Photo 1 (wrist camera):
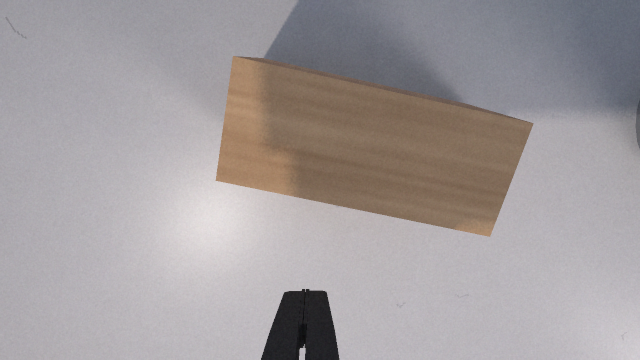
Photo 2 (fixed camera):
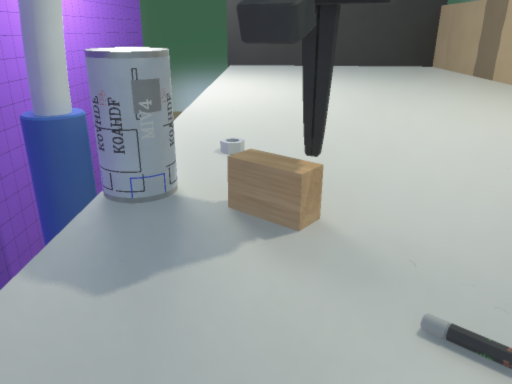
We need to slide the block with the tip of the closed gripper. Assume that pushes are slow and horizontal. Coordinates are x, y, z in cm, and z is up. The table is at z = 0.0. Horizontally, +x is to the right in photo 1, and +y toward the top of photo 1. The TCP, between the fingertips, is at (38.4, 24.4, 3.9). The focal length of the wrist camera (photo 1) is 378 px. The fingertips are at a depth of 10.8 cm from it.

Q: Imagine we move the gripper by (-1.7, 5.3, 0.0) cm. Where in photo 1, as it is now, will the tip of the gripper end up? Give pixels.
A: (235, 111)

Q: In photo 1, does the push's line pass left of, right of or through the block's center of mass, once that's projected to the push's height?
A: Left of it

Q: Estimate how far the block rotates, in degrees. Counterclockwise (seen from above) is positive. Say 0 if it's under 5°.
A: -28
